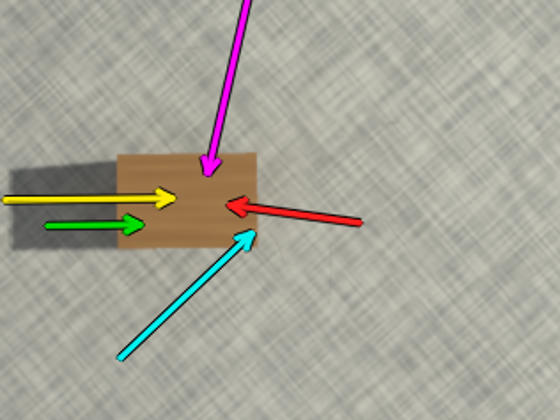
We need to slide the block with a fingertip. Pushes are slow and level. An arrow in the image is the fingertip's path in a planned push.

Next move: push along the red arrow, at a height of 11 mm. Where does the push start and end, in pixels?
From (359, 222) to (230, 205)

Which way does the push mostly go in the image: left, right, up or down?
left

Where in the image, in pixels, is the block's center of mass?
(184, 199)

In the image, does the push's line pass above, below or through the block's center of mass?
Through it

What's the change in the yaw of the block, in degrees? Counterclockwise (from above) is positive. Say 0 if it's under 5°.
0
